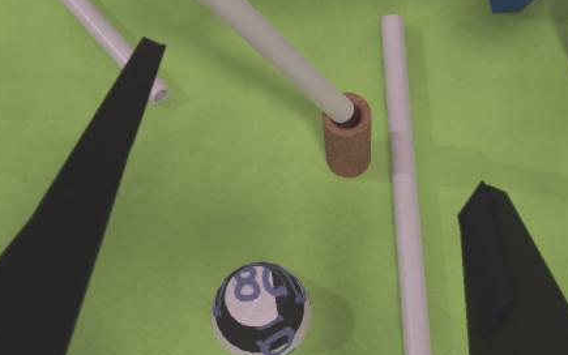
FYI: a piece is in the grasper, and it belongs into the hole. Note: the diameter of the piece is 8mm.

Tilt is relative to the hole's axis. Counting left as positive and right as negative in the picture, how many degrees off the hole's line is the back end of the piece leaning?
22°

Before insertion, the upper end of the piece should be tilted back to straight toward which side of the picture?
Right

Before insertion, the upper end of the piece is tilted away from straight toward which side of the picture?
Left

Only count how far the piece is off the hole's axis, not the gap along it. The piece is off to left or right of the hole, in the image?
Left

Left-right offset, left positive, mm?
1.4 mm

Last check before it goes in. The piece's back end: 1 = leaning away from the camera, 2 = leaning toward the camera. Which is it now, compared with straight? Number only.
2

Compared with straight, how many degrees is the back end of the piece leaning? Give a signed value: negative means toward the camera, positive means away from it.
-3°
